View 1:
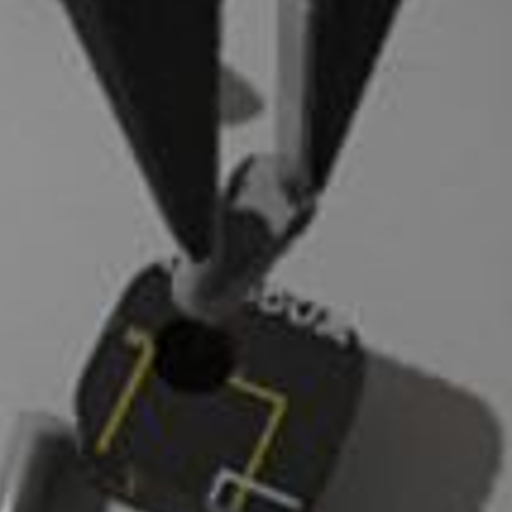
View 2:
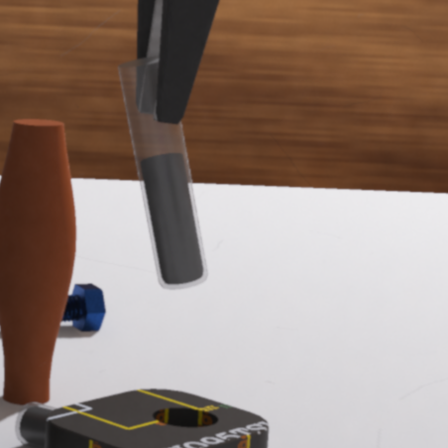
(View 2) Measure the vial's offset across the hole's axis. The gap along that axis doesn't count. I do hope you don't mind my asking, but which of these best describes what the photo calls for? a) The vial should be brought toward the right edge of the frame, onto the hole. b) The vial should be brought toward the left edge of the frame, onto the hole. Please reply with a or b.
a
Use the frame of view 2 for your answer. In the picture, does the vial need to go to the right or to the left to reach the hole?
It needs to go to the right.
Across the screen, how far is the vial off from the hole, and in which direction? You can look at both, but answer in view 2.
1.9 mm to the left
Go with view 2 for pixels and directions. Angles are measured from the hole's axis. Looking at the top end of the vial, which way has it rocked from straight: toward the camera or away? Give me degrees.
Toward the camera, 3°
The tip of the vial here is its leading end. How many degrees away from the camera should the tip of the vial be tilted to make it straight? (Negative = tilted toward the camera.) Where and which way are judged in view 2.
-3°
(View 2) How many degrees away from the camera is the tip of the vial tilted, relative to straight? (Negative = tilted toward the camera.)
3°
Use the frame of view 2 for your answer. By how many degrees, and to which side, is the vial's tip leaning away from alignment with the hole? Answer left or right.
13 degrees, right
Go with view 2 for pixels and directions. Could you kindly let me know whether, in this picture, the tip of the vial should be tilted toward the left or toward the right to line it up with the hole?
The tip should be tilted toward the left.
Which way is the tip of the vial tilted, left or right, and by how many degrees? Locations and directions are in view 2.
Right, 13 degrees
